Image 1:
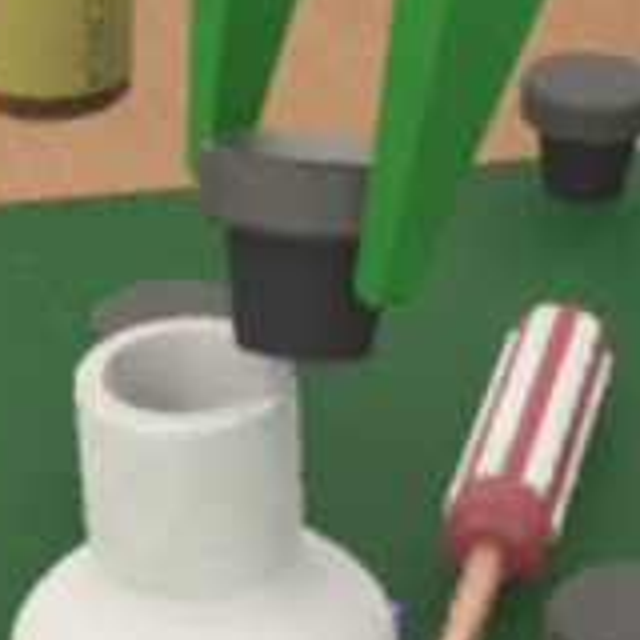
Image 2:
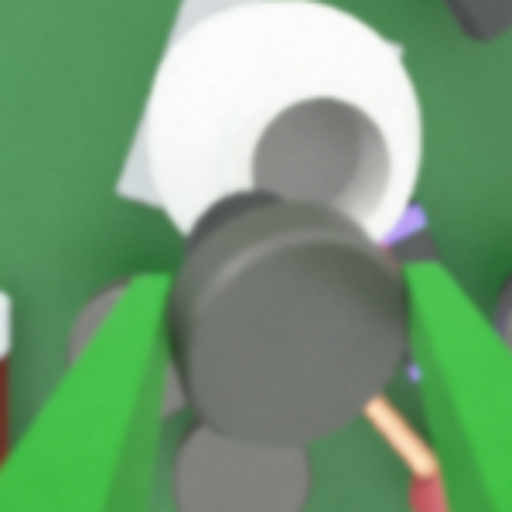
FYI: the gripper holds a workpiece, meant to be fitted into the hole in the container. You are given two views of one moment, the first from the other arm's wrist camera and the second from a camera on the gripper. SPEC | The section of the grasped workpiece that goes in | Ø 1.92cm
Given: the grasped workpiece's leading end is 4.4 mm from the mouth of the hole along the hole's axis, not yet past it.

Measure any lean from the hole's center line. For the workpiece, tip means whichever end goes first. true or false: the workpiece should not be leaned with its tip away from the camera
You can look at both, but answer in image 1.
false
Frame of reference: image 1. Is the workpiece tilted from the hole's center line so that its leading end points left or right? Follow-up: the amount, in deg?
left, 7°
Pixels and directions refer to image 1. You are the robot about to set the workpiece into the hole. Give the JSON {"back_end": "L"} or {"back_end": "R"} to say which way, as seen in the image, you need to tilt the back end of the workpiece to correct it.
{"back_end": "L"}
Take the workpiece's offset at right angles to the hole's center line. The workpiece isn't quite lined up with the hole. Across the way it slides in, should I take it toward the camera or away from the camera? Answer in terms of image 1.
away
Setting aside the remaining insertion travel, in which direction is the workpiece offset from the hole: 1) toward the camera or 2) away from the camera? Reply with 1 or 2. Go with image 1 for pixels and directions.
1
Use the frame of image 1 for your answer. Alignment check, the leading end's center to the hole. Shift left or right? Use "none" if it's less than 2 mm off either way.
left
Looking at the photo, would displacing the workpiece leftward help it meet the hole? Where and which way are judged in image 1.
Yes
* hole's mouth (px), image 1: (185, 370)
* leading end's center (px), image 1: (302, 348)
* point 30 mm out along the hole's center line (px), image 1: (170, 137)
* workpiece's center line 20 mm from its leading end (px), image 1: (316, 175)
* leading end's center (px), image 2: (244, 244)
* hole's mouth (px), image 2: (322, 167)
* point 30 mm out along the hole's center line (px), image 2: (367, 205)
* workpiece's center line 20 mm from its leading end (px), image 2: (292, 329)
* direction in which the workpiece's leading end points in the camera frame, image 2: [-0.32, -0.26, 0.91]
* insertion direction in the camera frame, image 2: [-0.14, 0.03, 0.99]
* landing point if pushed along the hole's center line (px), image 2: (241, 238)
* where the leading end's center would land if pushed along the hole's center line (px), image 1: (304, 381)
